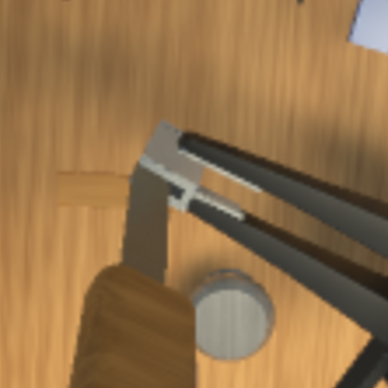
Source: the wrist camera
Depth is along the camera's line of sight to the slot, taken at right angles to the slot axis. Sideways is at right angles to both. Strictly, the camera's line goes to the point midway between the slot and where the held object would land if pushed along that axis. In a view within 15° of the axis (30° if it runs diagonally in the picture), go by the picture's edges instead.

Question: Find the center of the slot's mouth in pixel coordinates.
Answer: [163, 184]
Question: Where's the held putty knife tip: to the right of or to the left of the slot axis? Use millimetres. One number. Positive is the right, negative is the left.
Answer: -4
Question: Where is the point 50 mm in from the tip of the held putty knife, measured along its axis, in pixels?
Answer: [144, 260]
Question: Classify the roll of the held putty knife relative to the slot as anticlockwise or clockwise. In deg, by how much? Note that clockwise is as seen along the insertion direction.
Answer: clockwise, 3°
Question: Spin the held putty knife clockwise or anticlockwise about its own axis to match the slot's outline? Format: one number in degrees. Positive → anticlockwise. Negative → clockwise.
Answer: +3
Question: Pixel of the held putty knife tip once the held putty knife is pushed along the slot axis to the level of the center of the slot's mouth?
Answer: [152, 169]
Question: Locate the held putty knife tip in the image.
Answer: [151, 172]
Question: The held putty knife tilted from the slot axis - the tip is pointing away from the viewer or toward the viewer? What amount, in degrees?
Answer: toward, 5°
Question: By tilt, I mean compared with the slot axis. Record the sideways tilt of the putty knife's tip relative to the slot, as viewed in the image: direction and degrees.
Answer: Left, 8°
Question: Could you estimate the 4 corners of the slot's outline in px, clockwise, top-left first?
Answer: [146, 168], [185, 190], [179, 200], [140, 178]
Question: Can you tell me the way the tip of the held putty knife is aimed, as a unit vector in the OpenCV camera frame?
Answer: [0.00, -0.56, 0.83]
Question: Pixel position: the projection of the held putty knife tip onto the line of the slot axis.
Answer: [161, 187]
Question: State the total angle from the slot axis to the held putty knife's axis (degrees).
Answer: 9°
